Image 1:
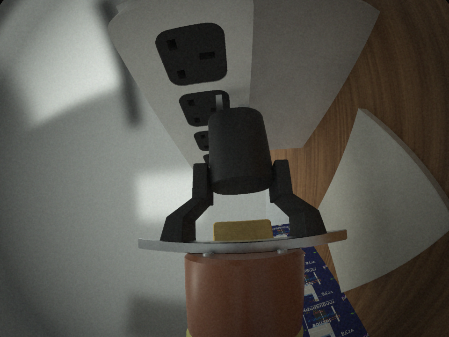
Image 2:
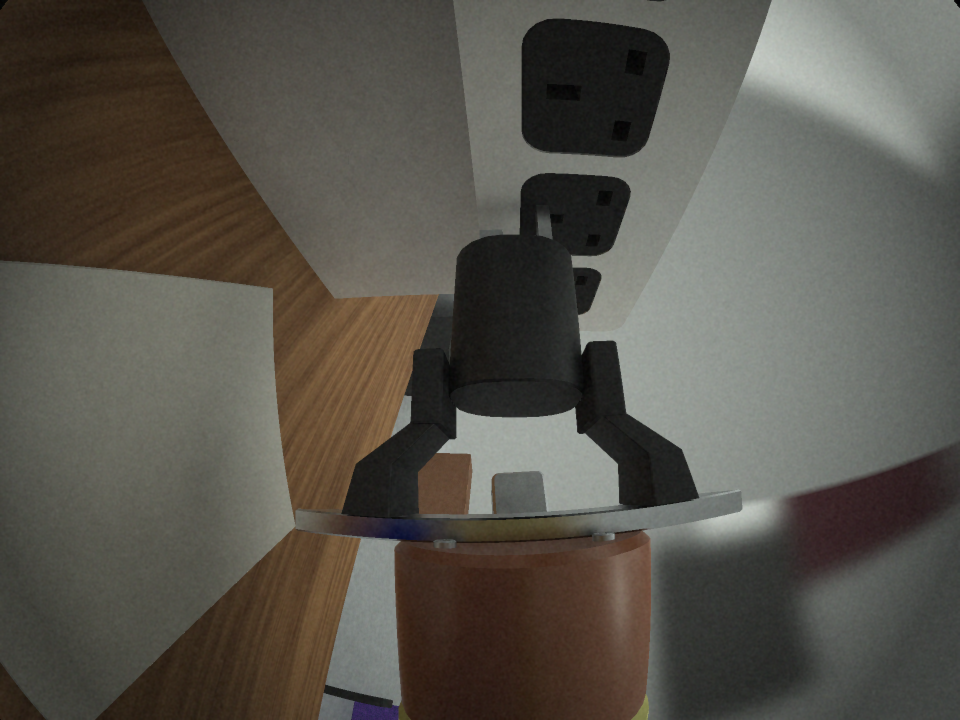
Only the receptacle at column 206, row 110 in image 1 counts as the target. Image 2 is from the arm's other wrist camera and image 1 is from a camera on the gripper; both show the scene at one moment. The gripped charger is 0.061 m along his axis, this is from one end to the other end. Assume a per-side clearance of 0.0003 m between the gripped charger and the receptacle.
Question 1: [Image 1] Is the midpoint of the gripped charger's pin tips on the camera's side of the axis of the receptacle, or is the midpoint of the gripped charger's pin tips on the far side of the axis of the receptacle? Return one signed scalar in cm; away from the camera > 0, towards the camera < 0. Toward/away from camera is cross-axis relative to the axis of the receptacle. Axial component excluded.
-0.55
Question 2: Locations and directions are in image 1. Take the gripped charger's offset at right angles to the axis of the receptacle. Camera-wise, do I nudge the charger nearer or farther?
farther
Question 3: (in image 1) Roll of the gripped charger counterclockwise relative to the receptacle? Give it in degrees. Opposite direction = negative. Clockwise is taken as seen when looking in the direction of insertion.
0
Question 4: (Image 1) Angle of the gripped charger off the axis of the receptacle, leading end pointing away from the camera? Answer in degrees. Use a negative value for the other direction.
0
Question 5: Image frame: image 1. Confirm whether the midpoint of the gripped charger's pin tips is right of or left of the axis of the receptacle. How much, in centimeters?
2.03 cm right
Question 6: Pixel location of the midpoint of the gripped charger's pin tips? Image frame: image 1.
[233, 106]
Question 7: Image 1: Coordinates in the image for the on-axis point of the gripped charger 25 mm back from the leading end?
[236, 134]
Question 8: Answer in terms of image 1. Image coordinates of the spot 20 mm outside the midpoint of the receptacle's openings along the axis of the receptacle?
[206, 132]
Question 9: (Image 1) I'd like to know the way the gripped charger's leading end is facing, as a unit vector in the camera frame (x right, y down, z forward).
[-0.06, -0.94, 0.34]
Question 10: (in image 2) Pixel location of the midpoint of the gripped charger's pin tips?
[512, 232]
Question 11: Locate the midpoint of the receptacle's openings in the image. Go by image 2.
[572, 219]
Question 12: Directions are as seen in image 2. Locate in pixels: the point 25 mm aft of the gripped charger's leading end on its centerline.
[514, 291]
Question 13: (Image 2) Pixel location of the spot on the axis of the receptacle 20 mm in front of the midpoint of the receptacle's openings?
[578, 265]
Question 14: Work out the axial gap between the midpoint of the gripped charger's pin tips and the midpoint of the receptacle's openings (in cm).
0.24
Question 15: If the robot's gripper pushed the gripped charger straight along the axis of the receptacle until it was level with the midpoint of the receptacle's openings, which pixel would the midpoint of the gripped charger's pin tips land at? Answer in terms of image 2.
[512, 227]
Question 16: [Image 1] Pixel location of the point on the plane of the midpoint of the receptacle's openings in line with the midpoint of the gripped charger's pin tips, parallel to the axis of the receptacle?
[233, 103]
